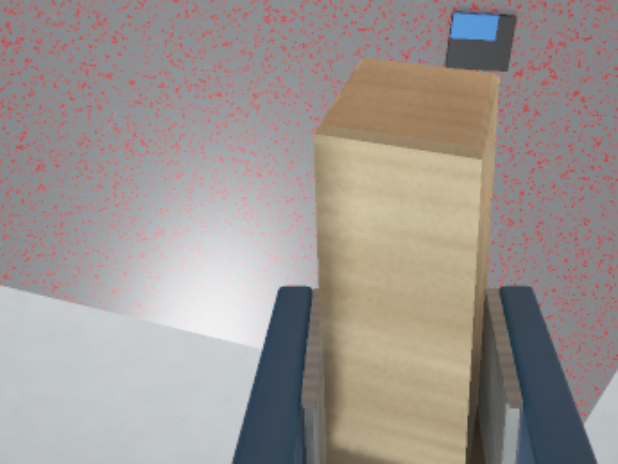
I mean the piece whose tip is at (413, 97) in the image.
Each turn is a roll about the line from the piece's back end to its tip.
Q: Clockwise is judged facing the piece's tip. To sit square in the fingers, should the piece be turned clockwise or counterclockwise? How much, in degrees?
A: 15° counterclockwise
